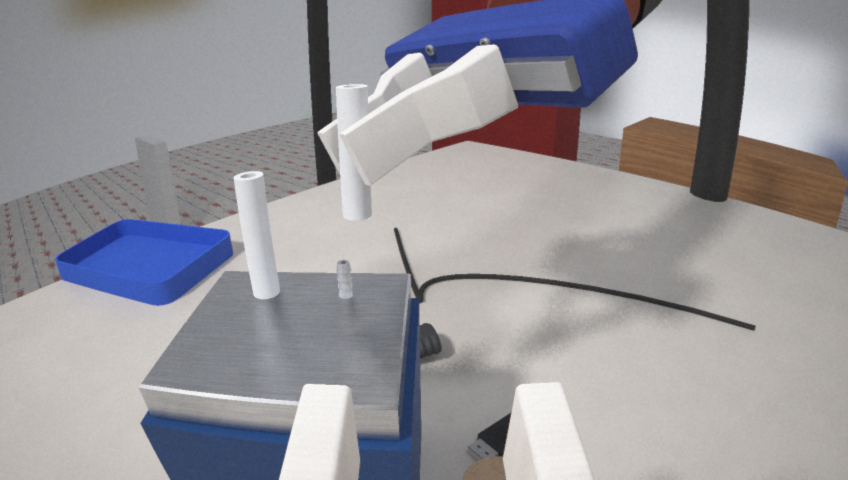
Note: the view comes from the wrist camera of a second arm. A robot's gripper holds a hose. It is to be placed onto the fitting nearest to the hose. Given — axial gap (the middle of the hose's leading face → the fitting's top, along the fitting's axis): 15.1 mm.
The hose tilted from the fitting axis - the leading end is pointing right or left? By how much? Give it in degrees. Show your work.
Leading end at [357, 215]
30 mm back along its center line: [353, 138]
If it were straight, that would be at [353, 138]
The difference has a component of 0.6 px right
At about 2.78 px/mm, that's 0.6 / 2.78 = 0.2 mm
Its top leans asin(0.2 / 30) = 0° that way
=> 0°
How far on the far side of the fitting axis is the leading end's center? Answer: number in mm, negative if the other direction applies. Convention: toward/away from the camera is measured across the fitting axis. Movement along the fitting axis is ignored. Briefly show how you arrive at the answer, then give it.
Leading end at [357, 215], fitting at [343, 262]
Gap along the axis ≈ 15.1 mm
Pushed straight on, it lands at [360, 251]
Its miss has a component of 9.5 px away from the camera
Scale that way ≈ 1.15 px/mm
Offset = 9.5 / 1.15 = 8.3 mm
=> 8.3
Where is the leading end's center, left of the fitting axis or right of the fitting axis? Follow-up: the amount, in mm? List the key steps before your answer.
Leading end at [357, 215], fitting at [343, 262]
Gap along the axis ≈ 15.1 mm
Pushed straight on, it lands at [360, 251]
Its miss has a component of 17.8 px right
Scale that way ≈ 2.59 px/mm
Offset = 17.8 / 2.59 = 6.9 mm
=> right, 6.9 mm
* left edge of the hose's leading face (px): [343, 216]
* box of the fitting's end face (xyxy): [337, 259, 349, 265]
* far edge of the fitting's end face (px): [342, 259]
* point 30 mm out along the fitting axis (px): [336, 186]
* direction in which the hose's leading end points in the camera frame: [0.00, 0.90, 0.43]
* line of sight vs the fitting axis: 63°
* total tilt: 1°
